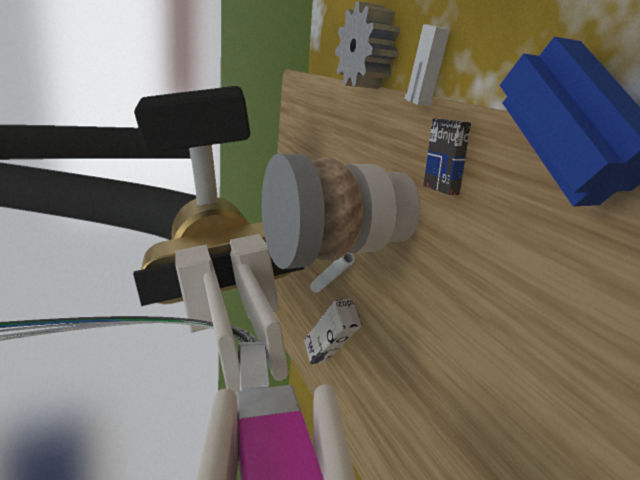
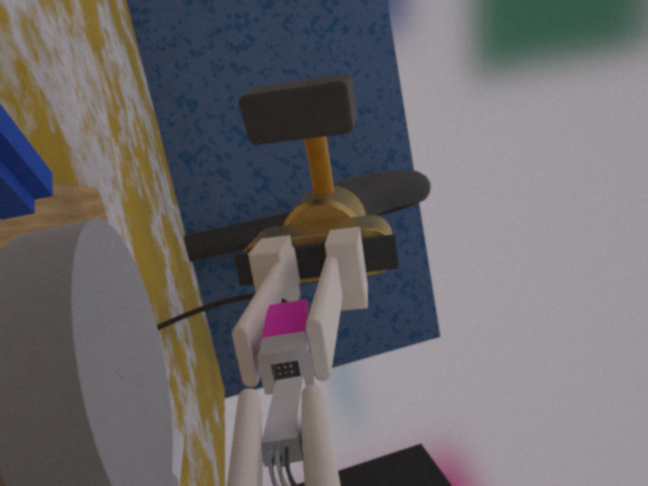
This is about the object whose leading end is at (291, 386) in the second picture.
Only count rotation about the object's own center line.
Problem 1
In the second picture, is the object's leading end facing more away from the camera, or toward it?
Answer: away
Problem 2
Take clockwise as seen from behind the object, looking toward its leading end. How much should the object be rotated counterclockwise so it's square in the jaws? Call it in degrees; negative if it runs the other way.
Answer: -12
